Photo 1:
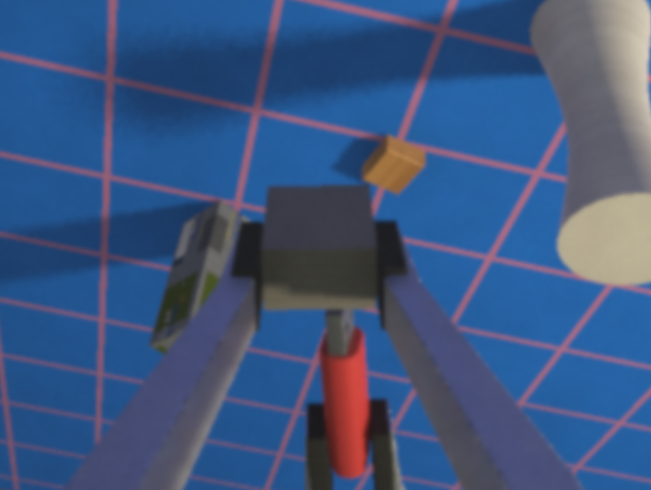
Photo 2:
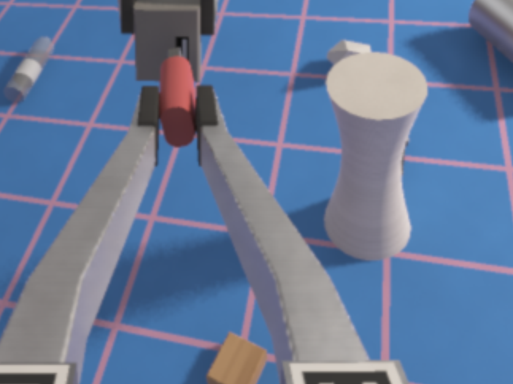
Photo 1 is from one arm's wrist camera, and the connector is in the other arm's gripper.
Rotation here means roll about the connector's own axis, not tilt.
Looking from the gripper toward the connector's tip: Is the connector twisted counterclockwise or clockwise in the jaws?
Counterclockwise
